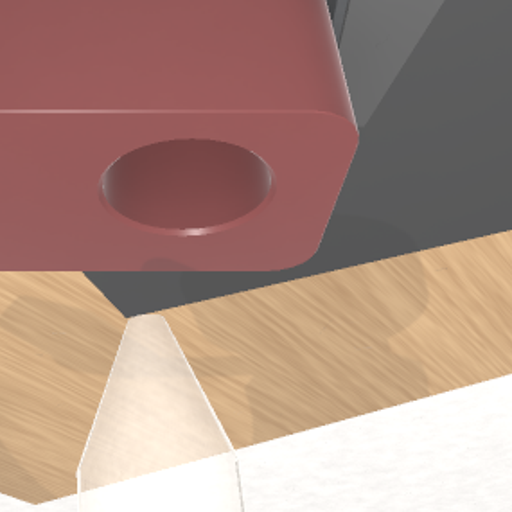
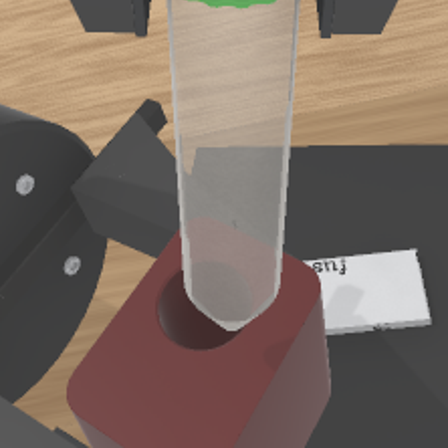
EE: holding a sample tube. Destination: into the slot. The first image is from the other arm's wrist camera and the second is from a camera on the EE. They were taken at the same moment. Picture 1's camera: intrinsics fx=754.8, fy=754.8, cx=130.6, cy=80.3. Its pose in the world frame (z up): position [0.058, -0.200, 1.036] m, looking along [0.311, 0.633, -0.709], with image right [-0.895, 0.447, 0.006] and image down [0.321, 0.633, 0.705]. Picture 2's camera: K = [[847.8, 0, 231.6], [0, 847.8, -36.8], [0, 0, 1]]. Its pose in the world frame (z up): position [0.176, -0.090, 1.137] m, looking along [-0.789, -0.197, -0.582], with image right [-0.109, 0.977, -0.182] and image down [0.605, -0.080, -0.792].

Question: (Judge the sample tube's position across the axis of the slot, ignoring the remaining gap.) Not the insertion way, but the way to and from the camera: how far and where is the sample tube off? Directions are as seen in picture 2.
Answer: 11.1 mm too close to the camera

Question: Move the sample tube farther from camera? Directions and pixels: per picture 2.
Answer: Yes

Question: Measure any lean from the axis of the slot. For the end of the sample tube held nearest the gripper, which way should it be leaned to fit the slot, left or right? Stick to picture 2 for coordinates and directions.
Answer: left
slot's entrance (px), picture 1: (186, 191)
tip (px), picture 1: (146, 319)
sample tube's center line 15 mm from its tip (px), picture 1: (157, 464)
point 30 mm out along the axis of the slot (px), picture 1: (203, 485)
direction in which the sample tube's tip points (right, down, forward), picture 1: [-0.07, -0.82, 0.57]
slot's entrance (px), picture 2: (204, 302)
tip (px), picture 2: (231, 320)
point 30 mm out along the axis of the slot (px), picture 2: (181, 215)
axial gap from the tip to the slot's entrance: 10.3 mm
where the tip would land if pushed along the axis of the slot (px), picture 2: (238, 347)
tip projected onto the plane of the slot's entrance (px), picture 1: (145, 239)

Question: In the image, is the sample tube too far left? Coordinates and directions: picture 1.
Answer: Yes

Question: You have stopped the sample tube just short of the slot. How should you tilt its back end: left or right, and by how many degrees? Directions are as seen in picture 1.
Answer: Left, 4°

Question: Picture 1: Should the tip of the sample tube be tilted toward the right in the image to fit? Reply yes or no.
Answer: yes
